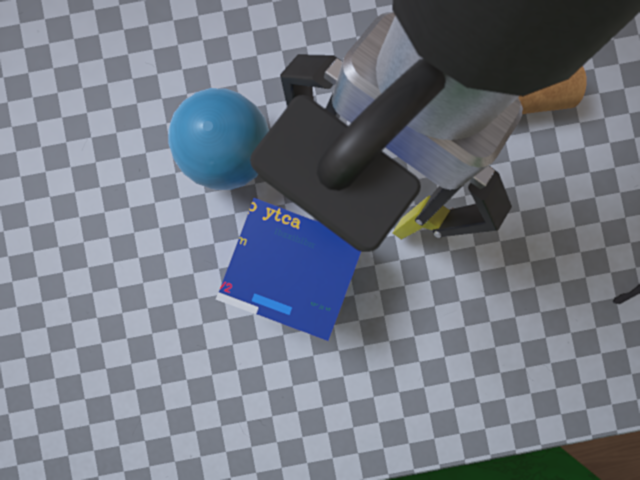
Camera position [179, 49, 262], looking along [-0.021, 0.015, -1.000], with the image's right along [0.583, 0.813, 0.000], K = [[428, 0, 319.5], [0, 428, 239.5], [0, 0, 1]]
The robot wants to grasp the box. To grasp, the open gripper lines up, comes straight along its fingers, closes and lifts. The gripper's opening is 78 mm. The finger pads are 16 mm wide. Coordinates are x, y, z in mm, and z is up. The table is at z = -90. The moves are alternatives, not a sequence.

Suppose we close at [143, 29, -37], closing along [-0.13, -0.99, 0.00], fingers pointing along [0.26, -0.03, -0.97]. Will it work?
No

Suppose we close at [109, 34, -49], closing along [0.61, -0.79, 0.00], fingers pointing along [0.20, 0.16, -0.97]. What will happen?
A finger hits the ball on the way in.
